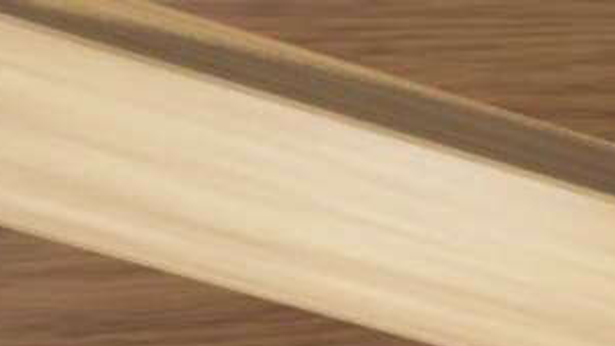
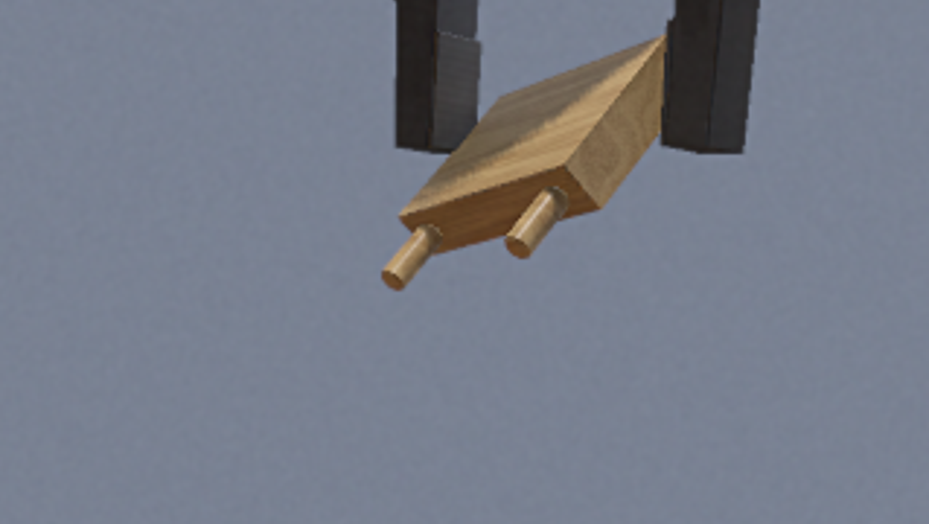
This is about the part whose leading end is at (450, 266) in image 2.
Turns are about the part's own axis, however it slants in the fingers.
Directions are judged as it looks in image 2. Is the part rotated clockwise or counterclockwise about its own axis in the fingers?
counterclockwise
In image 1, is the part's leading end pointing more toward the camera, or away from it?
away
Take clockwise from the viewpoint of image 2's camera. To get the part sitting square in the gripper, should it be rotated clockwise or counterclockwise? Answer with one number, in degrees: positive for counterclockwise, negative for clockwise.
-18.9
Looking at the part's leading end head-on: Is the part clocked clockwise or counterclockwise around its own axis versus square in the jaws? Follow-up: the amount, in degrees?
counterclockwise, 18.9°
